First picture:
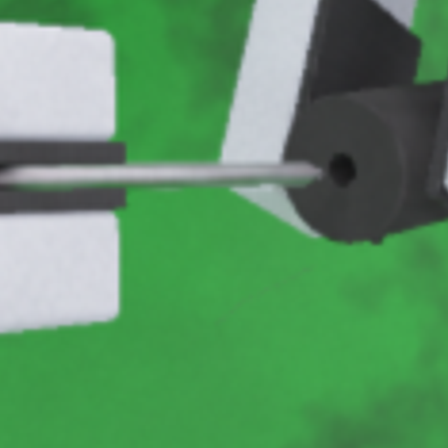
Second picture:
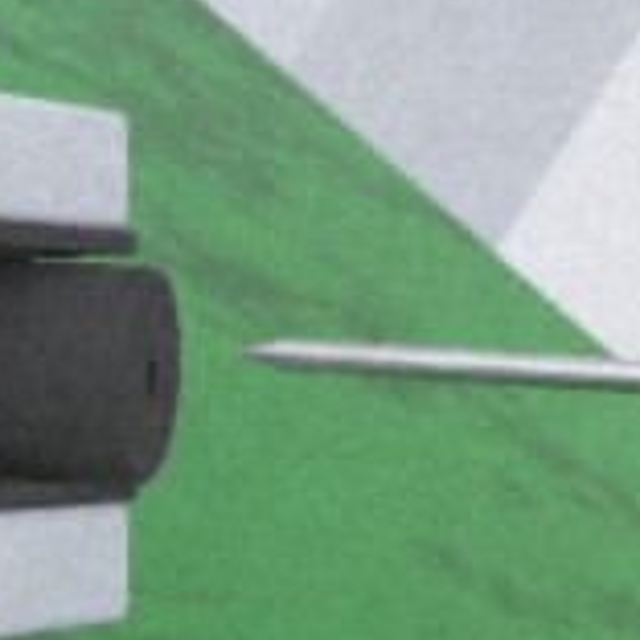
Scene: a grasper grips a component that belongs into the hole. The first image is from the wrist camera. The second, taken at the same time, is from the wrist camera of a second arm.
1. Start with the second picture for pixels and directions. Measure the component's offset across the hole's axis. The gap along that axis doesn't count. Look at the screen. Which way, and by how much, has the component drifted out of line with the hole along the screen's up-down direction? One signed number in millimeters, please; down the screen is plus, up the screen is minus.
-2 mm

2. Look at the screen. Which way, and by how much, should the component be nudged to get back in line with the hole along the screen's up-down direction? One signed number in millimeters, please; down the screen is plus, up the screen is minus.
+2 mm

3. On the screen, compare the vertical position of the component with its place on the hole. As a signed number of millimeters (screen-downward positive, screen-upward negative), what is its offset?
-2 mm

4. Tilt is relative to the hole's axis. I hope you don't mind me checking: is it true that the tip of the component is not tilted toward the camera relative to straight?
Yes

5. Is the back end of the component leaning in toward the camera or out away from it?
toward

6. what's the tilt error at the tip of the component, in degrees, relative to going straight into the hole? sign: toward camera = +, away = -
-6°
